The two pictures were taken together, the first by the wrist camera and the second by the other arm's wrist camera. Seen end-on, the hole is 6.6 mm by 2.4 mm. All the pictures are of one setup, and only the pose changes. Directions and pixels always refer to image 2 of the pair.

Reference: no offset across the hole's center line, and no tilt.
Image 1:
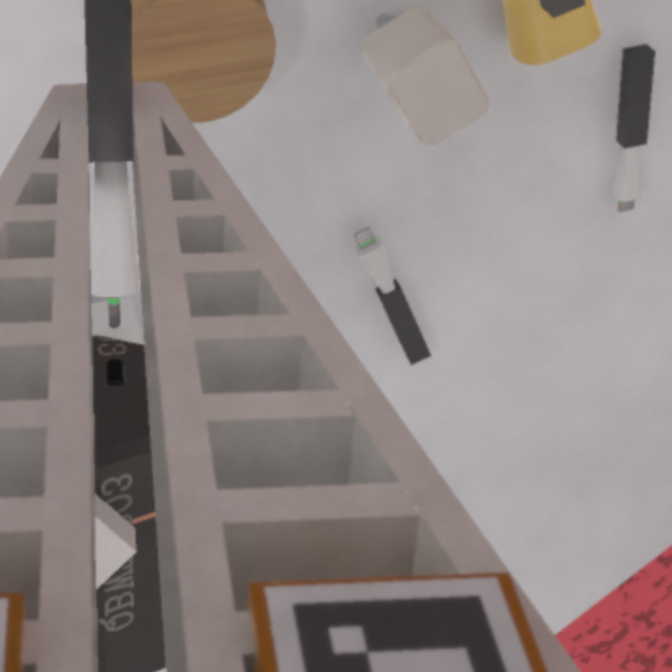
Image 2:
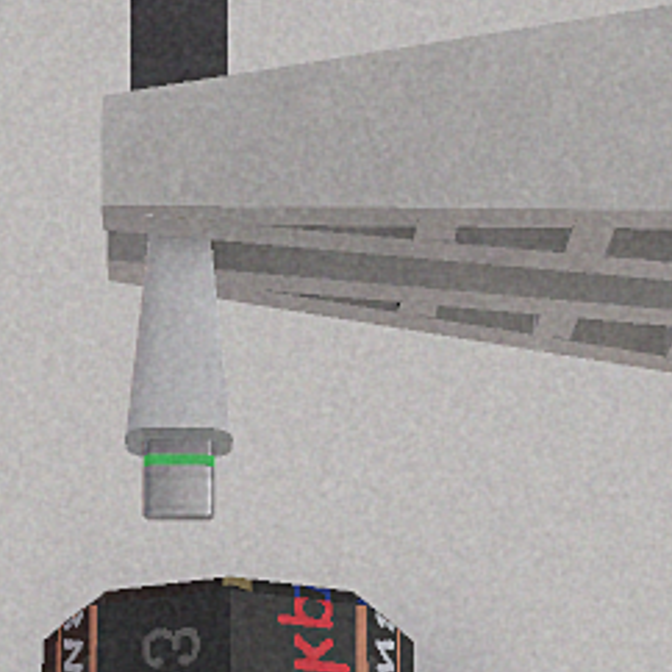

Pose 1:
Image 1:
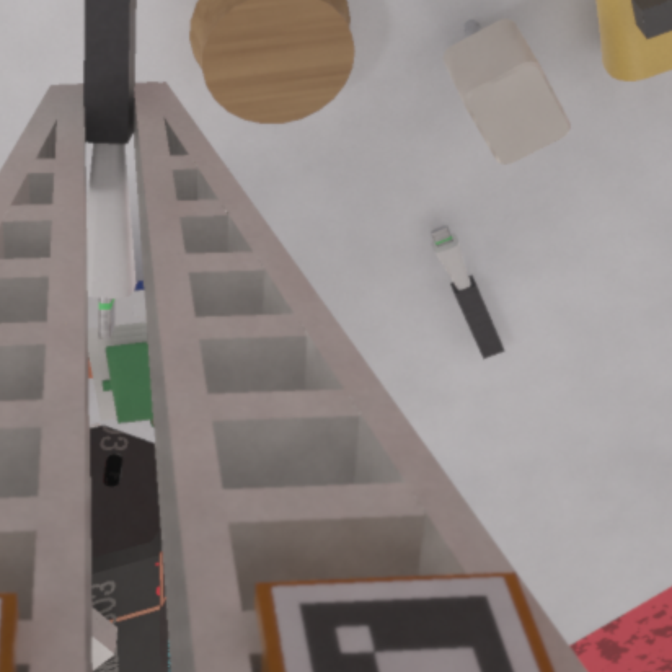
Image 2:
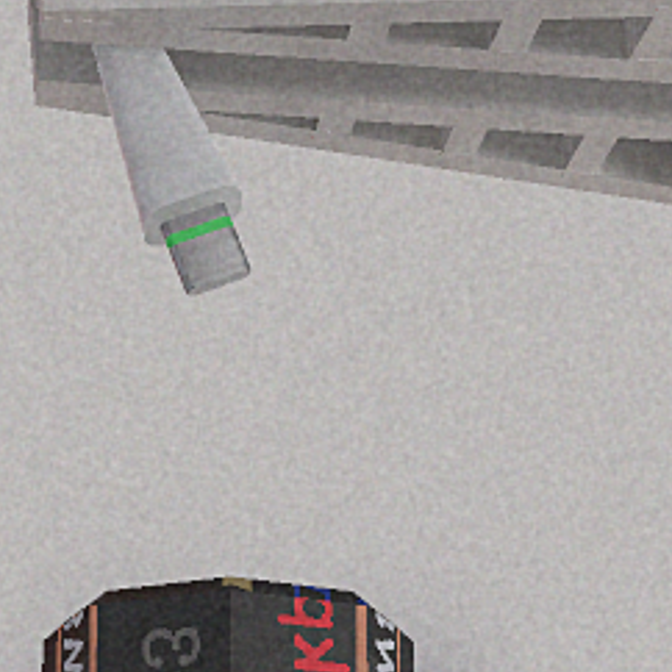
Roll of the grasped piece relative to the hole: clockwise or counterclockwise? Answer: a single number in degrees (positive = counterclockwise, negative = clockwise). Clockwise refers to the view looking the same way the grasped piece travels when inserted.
-1

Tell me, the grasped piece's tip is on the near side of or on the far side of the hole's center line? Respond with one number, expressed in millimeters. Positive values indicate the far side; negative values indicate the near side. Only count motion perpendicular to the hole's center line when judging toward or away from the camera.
0
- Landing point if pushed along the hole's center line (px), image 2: (219,632)
